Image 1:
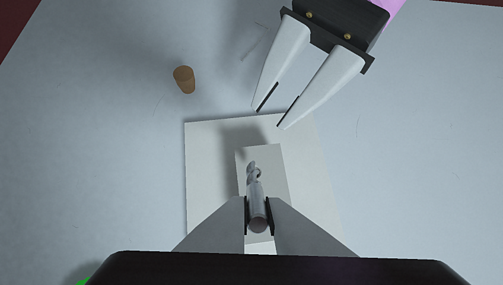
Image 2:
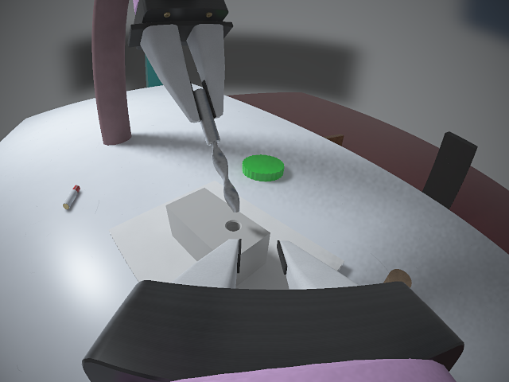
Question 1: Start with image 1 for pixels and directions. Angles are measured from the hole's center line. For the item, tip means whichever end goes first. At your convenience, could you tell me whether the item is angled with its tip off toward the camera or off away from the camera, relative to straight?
Away

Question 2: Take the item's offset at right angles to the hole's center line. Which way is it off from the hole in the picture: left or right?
Left

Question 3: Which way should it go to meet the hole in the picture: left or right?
Right

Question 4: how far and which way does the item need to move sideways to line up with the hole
2.2 mm right

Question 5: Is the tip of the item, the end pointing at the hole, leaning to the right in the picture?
No

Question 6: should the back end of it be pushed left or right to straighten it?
left
